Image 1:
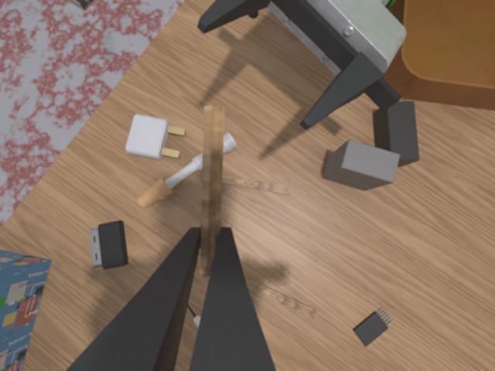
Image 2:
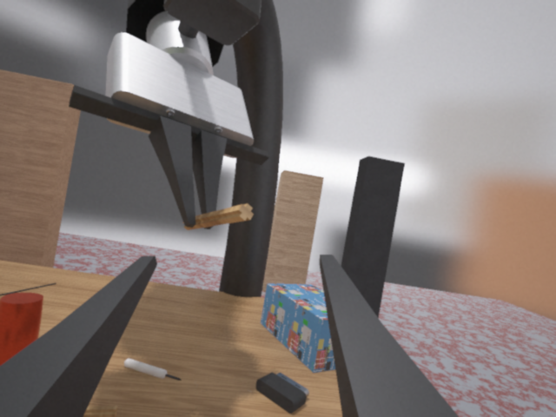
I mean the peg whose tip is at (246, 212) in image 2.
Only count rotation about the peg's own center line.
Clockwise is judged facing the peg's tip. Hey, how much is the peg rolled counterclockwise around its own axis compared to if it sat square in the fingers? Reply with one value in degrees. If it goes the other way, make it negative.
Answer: -30.5
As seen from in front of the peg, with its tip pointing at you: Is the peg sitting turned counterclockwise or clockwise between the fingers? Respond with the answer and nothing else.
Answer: clockwise
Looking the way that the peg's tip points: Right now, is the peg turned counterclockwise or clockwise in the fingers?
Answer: counterclockwise
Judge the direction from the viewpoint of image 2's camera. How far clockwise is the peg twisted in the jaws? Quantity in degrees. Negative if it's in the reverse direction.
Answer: 30.5
